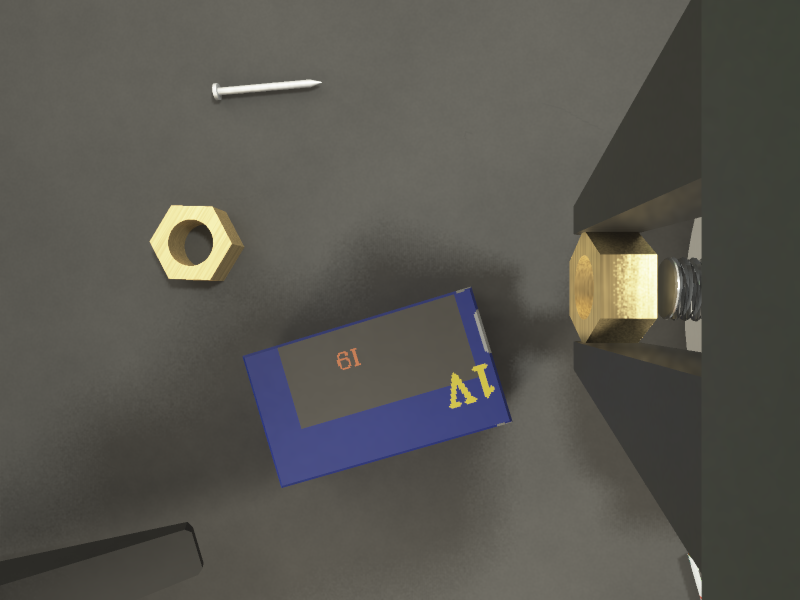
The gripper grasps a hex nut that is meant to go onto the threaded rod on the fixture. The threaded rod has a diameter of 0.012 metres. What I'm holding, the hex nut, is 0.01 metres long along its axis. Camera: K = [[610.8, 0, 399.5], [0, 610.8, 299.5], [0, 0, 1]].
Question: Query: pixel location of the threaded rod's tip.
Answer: (664, 288)
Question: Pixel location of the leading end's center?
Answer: (637, 287)
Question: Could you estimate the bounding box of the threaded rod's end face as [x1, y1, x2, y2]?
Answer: [653, 257, 675, 319]
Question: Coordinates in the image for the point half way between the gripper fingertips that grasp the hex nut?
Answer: (601, 287)
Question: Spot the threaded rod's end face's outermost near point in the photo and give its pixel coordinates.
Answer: (675, 288)
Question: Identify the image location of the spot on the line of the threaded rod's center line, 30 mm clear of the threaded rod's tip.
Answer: (502, 282)
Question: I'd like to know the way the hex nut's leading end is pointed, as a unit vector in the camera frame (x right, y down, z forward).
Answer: [1.00, 0.00, 0.00]
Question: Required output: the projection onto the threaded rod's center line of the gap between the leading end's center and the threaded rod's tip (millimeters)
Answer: 4 mm
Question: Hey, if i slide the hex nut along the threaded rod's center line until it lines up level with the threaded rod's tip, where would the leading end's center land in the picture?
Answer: (661, 288)
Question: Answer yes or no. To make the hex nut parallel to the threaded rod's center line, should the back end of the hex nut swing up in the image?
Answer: Yes
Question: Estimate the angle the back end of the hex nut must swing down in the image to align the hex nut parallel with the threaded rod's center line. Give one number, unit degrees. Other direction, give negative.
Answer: -2.1
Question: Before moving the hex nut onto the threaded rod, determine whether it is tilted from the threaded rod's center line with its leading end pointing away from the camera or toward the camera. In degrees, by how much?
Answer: Away, 4.4°
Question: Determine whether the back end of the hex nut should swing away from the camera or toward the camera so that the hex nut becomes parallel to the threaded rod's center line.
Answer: Away
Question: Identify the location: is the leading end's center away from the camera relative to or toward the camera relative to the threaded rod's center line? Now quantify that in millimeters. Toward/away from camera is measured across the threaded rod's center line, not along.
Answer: Away, 2 mm
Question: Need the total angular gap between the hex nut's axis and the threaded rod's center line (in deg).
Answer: 4.9°
